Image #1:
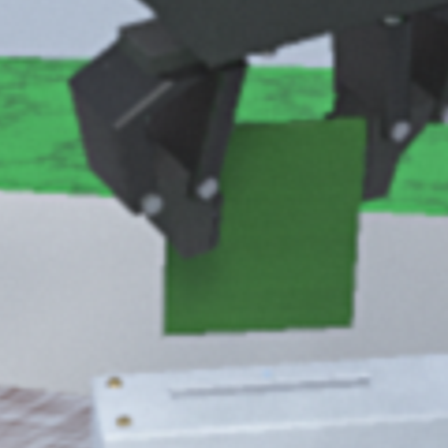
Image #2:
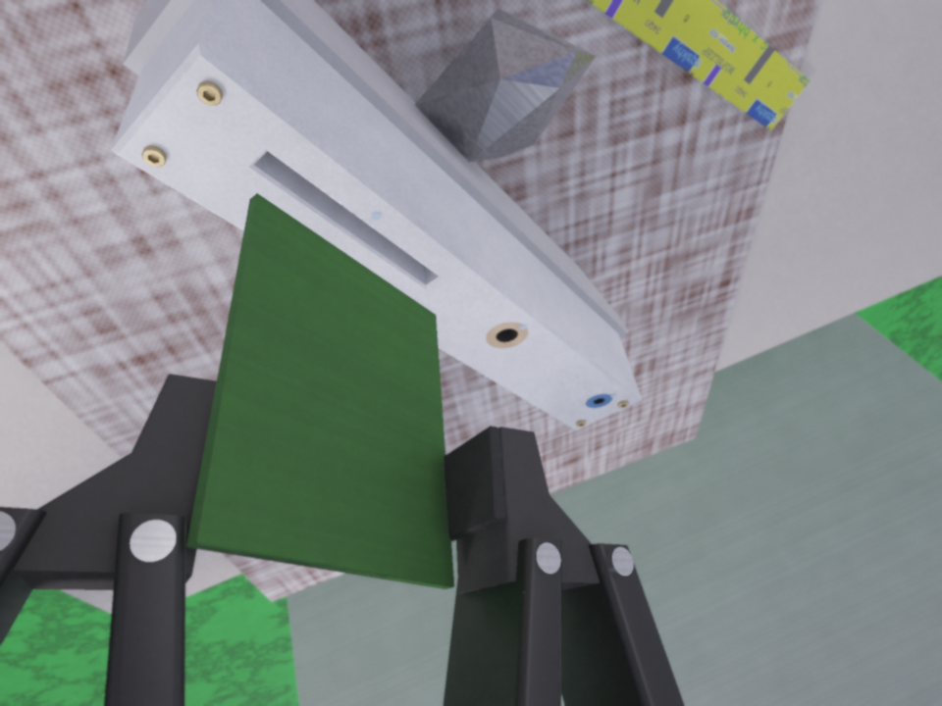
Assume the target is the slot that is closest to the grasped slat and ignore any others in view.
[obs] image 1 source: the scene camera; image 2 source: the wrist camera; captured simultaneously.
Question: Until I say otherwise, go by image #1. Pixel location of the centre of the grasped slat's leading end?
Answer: (257,330)
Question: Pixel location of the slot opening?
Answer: (270,386)
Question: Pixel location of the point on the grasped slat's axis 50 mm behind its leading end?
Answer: (265,157)
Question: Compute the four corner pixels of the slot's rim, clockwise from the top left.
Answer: (170,387), (367,375), (371,384), (172,397)
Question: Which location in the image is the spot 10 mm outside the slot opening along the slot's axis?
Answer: (271,351)
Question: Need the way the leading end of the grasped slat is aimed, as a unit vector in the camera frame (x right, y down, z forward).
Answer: [0.00, 0.88, 0.48]
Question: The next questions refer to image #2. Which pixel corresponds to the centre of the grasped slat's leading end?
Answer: (356,264)
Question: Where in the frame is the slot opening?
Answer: (358,229)
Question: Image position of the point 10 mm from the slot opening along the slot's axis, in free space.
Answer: (358,261)
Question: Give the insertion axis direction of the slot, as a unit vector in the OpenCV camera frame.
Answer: [-0.13, -0.80, 0.58]
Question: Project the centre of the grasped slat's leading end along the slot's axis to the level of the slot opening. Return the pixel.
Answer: (354,215)
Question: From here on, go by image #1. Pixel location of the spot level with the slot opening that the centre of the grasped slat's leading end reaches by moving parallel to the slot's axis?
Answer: (256,381)
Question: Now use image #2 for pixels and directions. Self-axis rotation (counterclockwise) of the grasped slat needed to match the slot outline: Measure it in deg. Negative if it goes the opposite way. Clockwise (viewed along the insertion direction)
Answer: 1
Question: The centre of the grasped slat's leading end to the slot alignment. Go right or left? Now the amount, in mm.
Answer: Right, 0.6 mm
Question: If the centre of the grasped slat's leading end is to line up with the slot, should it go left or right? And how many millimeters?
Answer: Right, 0.6 mm
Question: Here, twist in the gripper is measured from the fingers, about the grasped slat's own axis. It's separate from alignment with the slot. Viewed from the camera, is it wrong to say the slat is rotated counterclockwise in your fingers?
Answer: Yes
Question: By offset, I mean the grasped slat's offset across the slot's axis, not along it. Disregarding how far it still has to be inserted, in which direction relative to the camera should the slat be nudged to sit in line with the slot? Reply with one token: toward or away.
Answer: away
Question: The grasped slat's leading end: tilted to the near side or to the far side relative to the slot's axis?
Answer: Near side
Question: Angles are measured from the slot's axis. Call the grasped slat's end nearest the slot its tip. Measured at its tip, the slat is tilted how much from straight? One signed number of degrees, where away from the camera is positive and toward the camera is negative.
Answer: -3°
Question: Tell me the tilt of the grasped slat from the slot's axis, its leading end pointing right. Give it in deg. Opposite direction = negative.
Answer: 2
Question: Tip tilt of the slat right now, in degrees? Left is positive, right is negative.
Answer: -2°
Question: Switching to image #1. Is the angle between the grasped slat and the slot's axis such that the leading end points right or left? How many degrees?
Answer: Left, 1°
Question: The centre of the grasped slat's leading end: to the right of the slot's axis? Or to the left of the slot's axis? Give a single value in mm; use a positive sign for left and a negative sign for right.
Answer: 3.6
